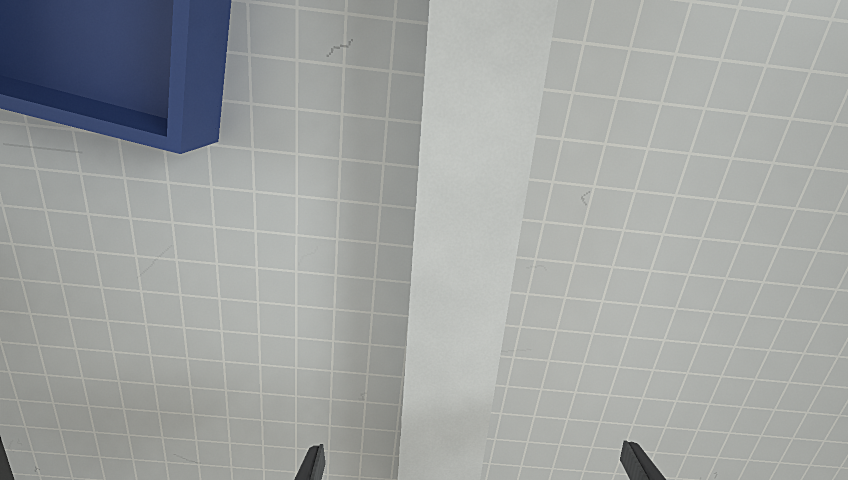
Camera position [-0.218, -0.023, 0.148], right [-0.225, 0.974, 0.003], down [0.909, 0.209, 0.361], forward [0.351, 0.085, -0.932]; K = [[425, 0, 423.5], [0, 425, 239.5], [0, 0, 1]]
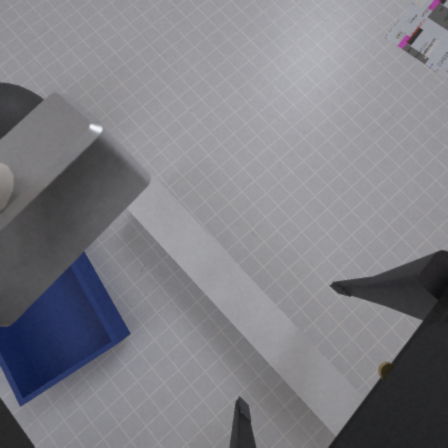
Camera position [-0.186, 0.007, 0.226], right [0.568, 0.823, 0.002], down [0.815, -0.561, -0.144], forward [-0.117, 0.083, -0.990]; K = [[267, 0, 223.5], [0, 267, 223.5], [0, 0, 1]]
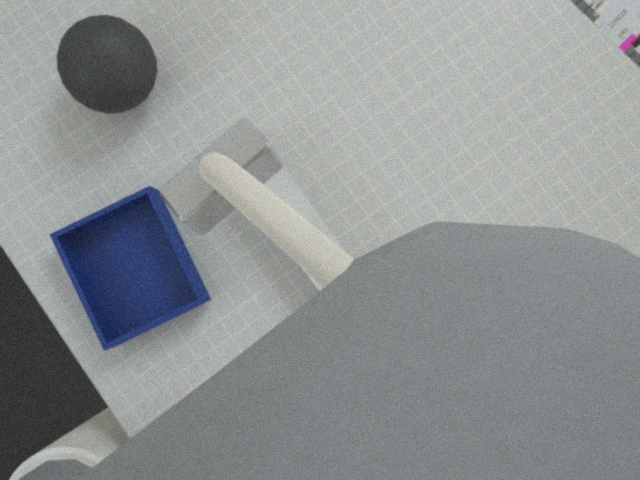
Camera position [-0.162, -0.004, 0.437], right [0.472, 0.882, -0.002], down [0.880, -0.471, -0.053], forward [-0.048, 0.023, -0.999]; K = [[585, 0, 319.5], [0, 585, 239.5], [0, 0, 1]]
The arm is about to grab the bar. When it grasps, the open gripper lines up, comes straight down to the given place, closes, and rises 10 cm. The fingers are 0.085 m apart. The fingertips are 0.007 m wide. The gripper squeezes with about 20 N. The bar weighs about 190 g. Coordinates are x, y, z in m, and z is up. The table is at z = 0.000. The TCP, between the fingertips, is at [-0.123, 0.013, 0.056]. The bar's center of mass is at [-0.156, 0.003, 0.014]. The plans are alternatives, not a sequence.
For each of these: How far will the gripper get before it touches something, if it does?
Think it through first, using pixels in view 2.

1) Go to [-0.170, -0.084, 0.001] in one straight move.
Path of the gripper's tip: [290, 343] to [141, 345]
Height above the table: 0.056 m to 0.001 m
After 0.061 m, a finger hits the bar at [241, 293].
Answer: About 0.061 m

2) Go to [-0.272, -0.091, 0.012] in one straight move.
Path of the gripper's tip: [290, 343] to [61, 244]
Height above the table: 0.056 m to 0.012 m
After 0.118 m, a finger hits the bar at [168, 227].
Answer: About 0.118 m

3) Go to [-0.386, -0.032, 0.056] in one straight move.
Path of the gripper's tip: [290, 343] to [17, 60]
Height above the table: 0.056 m to 0.056 m
After 0.223 m, a finger hits the ball at [6, 141].
Answer: About 0.223 m
